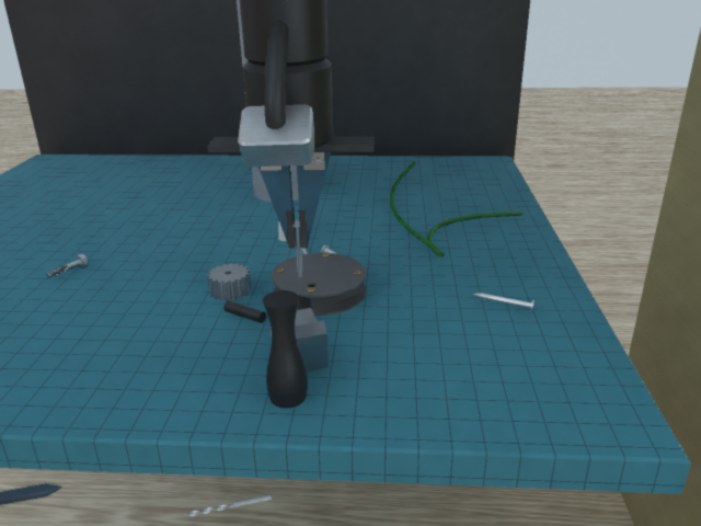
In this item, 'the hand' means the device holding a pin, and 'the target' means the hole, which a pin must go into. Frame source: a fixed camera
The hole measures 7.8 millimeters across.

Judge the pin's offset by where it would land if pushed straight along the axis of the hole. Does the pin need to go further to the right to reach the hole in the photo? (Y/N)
Y
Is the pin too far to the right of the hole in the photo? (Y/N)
N
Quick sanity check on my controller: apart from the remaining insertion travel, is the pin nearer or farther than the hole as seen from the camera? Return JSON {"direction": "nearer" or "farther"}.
{"direction": "farther"}
